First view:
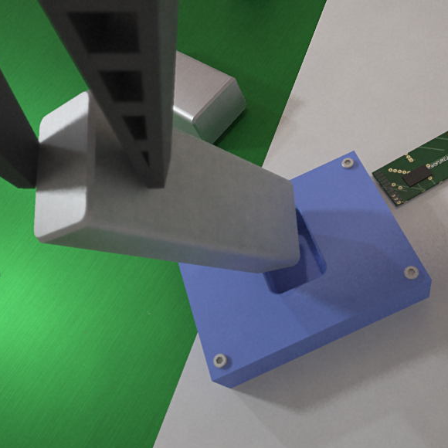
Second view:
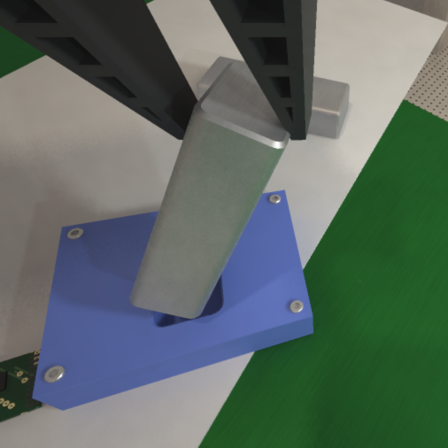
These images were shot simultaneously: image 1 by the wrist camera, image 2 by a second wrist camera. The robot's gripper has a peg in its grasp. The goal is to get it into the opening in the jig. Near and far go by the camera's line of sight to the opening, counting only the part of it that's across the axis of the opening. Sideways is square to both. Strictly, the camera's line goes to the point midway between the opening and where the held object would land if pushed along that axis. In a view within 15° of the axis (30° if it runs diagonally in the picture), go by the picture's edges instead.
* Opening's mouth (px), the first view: [285, 248]
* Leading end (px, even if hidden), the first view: [273, 227]
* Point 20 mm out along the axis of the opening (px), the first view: [273, 226]
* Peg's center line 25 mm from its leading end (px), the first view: [231, 214]
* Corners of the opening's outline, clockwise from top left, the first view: [246, 226], [296, 203], [328, 271], [273, 296]
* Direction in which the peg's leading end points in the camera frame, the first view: [0.54, 0.16, 0.83]
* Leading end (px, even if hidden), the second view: [181, 275]
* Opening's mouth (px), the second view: [187, 278]
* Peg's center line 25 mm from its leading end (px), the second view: [199, 234]
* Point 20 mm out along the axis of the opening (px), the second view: [174, 255]
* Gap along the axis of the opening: 11.7 mm
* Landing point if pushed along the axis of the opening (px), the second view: [189, 288]
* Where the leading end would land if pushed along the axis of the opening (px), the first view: [280, 239]
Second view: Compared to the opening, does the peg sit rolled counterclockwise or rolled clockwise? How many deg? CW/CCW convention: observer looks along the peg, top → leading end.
21° clockwise
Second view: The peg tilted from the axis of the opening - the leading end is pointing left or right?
Left
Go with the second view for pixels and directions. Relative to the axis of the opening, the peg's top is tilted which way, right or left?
Right
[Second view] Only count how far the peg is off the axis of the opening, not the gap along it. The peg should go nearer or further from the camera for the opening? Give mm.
Further, 4.4 mm.
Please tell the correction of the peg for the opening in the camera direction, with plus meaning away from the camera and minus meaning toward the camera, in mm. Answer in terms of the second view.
+4.4 mm
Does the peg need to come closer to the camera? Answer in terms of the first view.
Yes.
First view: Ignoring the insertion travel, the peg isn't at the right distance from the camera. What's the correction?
Bring it closer to the camera.
